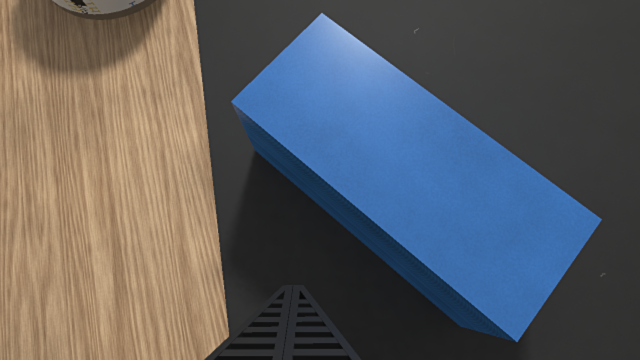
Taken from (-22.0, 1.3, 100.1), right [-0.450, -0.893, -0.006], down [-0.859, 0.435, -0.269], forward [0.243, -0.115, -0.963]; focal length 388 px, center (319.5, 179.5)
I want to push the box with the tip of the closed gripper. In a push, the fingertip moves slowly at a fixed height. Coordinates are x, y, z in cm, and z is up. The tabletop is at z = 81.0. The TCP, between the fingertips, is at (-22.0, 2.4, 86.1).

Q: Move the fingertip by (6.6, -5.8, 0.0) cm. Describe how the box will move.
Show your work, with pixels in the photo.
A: The push goes from (293, 303) to (350, 81).
In the photo, it goes mostly up.
The center of mass is at (394, 178). Projected to the push's height, it's at (405, 161).
The push's line passes left of the center of mass.
Pushing up, left of the center of mass, turns it clockwise.
Answer: It slides, and turns clockwise by about 30° (seen from above).

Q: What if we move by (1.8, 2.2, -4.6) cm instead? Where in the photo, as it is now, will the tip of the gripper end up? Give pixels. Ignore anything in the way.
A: (241, 285)

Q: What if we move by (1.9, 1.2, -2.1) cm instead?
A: (250, 270)

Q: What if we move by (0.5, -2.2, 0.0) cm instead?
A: (344, 261)

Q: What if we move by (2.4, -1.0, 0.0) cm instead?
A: (289, 227)

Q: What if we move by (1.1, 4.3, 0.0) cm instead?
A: (167, 333)

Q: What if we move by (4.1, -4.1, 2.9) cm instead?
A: (348, 122)

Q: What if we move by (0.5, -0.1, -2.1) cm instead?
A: (293, 289)
